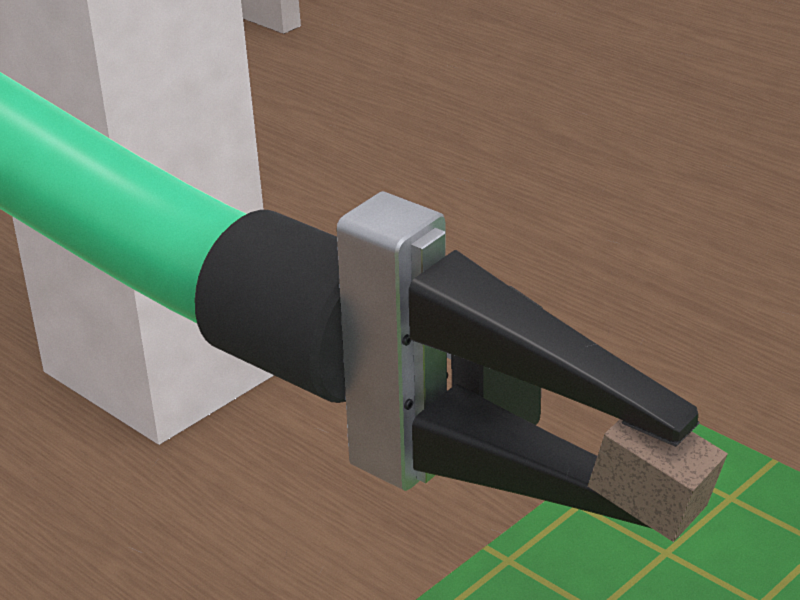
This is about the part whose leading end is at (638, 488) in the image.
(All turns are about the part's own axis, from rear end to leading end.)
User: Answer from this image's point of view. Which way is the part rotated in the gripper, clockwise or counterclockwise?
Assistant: Clockwise
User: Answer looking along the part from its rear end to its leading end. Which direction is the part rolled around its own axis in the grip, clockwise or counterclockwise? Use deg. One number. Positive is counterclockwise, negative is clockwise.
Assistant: 12
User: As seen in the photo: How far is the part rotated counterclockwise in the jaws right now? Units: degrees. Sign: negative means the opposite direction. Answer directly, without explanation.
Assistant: -12
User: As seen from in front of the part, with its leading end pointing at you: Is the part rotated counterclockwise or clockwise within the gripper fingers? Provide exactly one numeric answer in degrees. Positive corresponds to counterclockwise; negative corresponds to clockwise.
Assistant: -12
